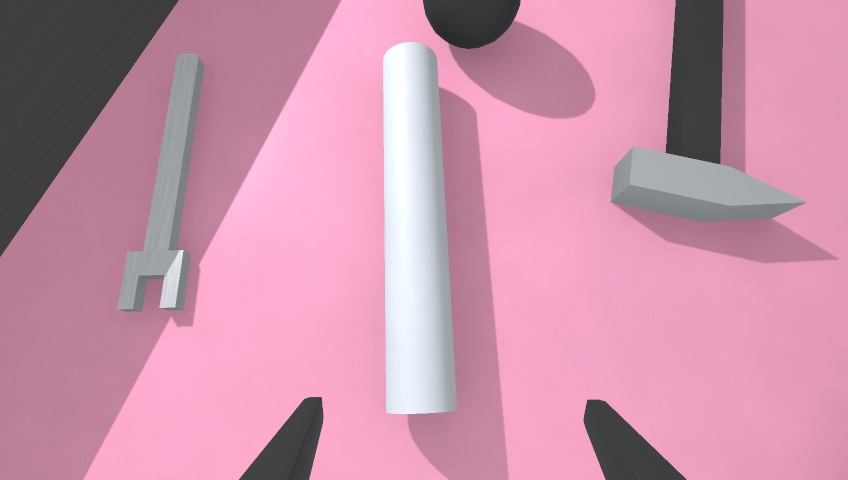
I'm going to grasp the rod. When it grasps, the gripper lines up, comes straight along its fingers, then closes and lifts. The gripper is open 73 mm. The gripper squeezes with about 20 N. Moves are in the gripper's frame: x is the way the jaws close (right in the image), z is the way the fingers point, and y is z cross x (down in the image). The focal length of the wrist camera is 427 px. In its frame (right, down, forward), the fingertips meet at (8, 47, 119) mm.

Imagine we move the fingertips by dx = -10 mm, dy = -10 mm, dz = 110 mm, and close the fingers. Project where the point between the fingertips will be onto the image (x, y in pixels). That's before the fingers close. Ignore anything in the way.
(419, 233)

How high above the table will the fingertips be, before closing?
38 mm

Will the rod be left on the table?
Yes
